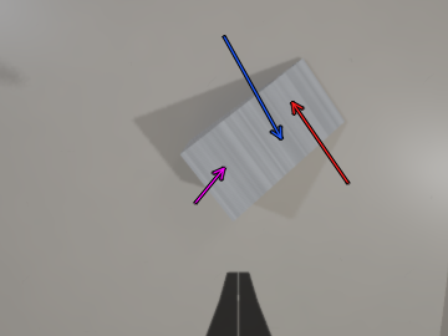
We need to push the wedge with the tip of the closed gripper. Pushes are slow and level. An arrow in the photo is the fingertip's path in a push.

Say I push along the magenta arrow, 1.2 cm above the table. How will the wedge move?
It slides along with almost no turn.
